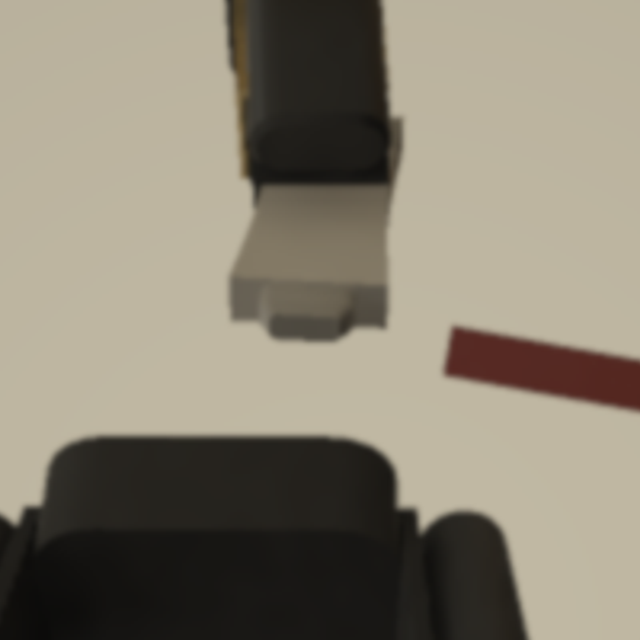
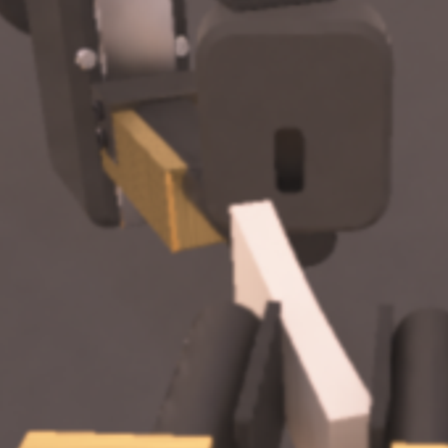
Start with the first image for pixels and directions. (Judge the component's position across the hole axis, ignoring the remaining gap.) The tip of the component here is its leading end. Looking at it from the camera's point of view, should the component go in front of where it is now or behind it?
behind
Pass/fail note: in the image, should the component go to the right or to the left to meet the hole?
To the left
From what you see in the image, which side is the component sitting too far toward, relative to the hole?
The right
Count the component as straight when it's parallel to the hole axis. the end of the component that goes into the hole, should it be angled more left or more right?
right
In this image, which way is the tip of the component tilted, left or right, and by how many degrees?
Left, 5 degrees
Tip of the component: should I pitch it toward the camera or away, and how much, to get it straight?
Away, 14°
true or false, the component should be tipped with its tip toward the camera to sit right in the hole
false
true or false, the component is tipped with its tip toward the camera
true
